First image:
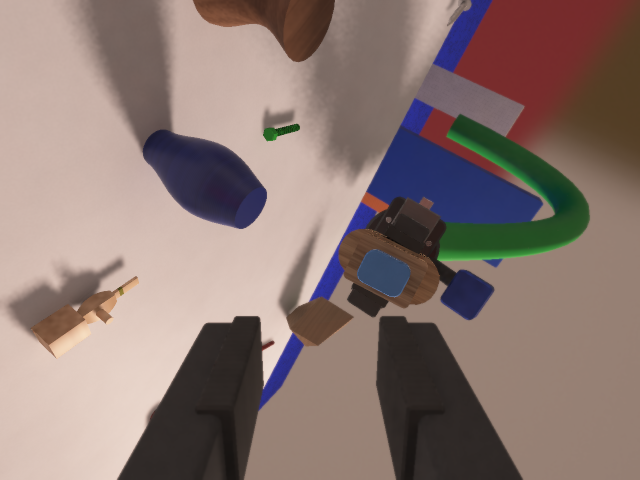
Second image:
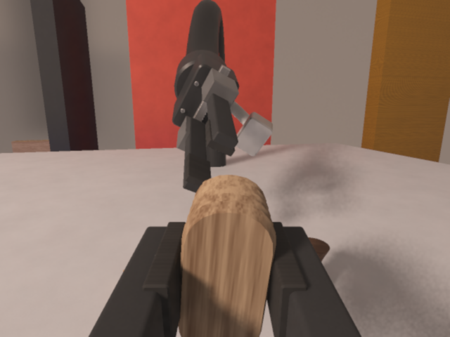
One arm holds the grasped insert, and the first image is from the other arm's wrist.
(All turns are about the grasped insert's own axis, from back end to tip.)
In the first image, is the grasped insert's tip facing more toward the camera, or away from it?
Toward
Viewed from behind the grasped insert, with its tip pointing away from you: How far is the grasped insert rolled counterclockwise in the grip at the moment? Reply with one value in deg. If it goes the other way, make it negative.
-5
